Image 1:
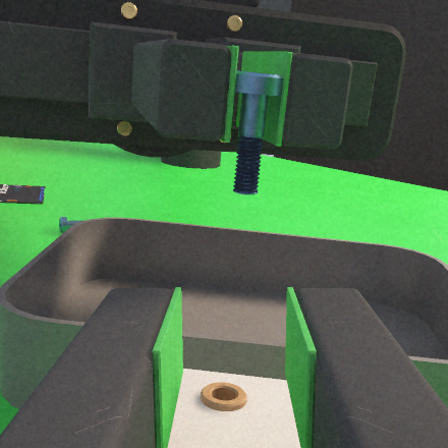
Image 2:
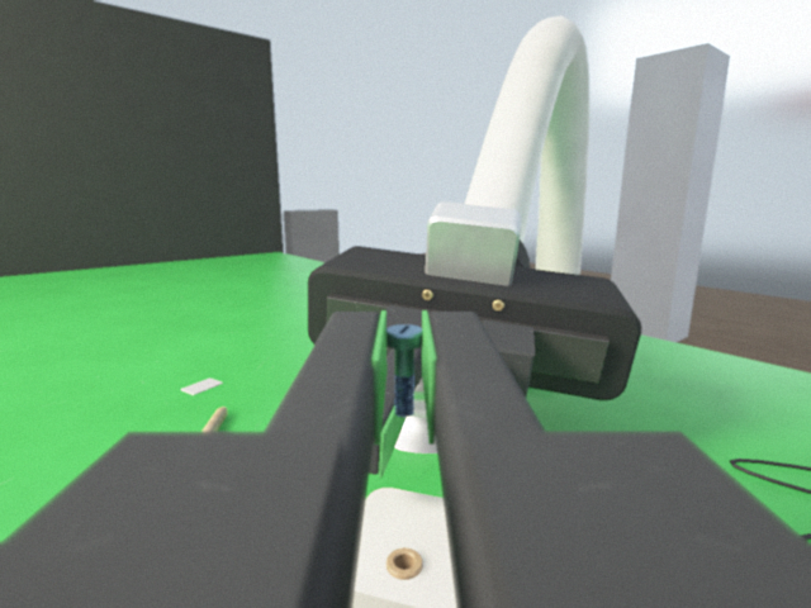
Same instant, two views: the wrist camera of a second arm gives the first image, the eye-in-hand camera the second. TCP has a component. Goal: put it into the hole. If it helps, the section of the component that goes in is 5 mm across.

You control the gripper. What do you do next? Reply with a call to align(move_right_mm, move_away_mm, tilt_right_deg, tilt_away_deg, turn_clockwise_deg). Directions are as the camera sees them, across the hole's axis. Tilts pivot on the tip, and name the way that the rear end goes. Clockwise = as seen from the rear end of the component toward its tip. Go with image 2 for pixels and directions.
align(0.0, 0.0, 0, 0, 0)
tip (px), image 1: (245,192)
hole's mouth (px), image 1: (224,392)
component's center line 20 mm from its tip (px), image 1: (256,84)
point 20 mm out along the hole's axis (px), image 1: (233,307)
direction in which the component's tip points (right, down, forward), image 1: [-0.10, 0.94, 0.32]
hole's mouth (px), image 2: (404,560)
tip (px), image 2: (404,413)
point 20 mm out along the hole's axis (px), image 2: (404,497)
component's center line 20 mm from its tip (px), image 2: (404,337)
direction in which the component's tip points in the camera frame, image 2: [0.00, 0.97, 0.24]
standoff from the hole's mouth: 44.2 mm
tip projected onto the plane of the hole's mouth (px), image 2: (404,560)
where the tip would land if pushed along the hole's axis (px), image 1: (224,392)
